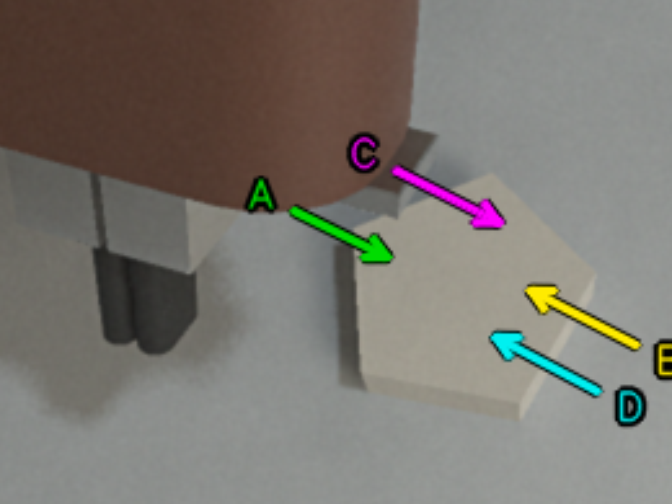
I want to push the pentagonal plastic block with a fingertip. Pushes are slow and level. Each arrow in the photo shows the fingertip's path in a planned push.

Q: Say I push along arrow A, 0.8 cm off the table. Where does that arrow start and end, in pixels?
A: From (294, 211) to (387, 257)

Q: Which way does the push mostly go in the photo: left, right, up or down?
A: right

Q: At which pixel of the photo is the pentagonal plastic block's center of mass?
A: (466, 298)

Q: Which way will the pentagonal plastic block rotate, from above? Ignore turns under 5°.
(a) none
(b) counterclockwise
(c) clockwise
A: a
